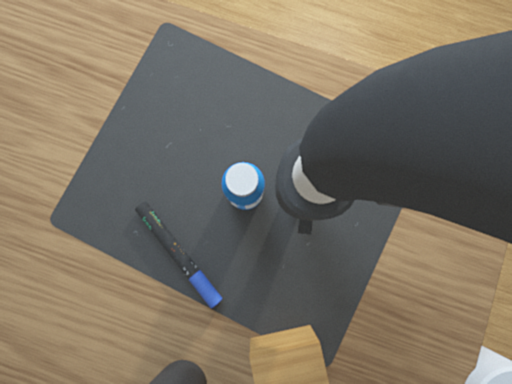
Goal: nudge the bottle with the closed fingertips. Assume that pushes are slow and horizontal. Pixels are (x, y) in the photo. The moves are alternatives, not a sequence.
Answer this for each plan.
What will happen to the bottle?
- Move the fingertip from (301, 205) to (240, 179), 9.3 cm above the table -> It starts to tip over.
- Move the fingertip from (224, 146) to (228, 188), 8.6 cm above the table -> It starts to tip over.
